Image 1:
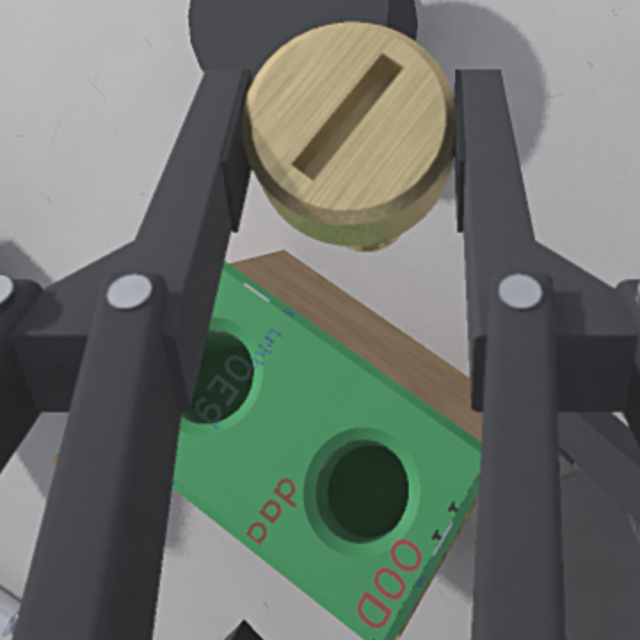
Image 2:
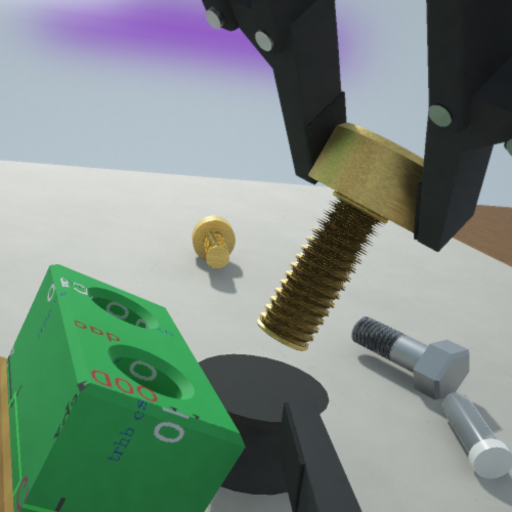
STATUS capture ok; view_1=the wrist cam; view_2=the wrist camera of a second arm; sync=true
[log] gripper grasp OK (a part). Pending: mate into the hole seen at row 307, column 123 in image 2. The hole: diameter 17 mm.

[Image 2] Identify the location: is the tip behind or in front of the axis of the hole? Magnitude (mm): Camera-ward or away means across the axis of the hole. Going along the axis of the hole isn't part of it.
Behind, 8.7 mm
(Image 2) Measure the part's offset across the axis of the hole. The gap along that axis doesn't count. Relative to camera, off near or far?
Far
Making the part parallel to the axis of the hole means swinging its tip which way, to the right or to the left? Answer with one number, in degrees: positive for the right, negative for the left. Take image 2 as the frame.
0
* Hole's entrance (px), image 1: [207, 374]
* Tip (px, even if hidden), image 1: [367, 212]
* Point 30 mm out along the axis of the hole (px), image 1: [168, 354]
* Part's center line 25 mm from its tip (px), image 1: [360, 173]
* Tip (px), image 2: [280, 336]
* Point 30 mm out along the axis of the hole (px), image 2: [175, 203]
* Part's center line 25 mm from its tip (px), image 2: [331, 253]
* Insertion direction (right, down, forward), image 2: [-0.45, 0.83, 0.33]
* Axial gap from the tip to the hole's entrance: 11.8 mm
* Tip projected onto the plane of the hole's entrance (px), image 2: [258, 372]
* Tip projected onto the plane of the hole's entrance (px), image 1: [371, 227]
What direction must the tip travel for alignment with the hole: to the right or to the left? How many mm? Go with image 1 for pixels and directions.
Left, 30.2 mm
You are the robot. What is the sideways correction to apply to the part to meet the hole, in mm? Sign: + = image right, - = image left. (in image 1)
-30.2 mm
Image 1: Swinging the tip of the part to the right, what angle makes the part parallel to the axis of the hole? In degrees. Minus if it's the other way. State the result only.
0
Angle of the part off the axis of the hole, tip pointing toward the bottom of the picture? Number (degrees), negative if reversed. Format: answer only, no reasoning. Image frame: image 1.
0
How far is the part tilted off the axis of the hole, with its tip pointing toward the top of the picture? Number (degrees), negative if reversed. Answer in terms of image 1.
0
